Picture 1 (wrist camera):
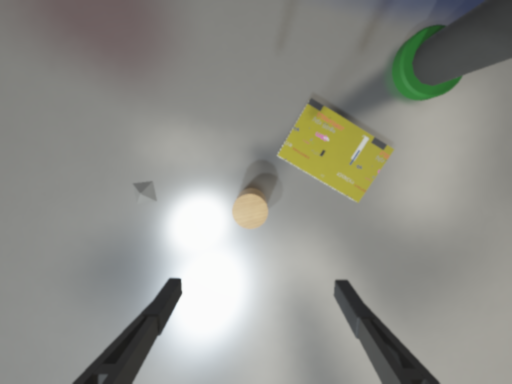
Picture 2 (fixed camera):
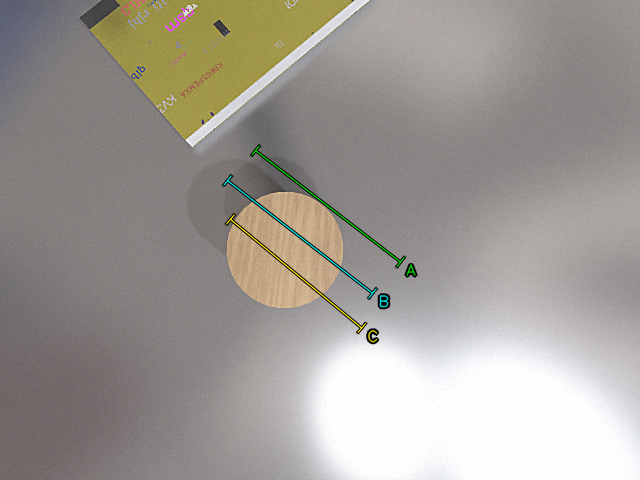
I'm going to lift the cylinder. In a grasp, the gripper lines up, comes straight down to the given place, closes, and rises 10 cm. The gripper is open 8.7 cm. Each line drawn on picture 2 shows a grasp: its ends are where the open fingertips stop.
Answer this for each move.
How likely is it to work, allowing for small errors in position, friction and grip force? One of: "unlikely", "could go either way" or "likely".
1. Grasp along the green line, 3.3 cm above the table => unlikely
